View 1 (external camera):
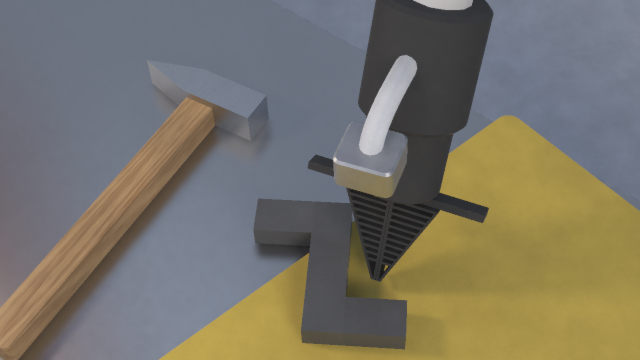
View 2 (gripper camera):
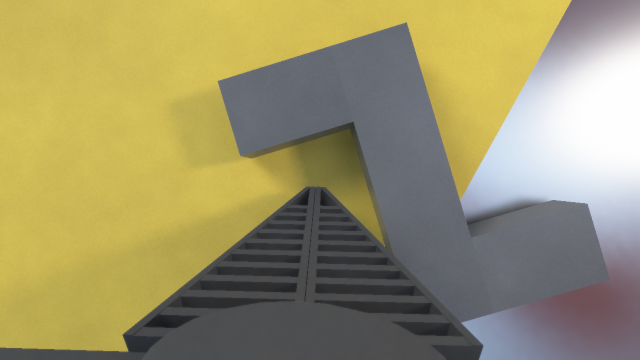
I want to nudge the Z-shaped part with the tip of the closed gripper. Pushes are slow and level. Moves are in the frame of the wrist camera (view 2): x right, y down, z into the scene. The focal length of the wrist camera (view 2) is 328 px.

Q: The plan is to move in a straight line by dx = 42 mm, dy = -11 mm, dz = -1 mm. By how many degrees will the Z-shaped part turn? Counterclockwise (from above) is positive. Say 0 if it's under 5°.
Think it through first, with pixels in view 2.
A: The push goes from (315, 201) to (424, 172).
In view 2, it goes mostly right.
The center of mass is at (406, 179).
The push's line passes through the center of mass.
Pushing right, through the center of mass, slides it with almost no turn.
Answer: 0

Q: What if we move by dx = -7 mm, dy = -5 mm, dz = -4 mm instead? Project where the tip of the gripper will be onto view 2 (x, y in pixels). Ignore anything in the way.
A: (297, 187)

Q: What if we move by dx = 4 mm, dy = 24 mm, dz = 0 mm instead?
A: (327, 264)

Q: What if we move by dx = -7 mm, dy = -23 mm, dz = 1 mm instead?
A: (296, 142)
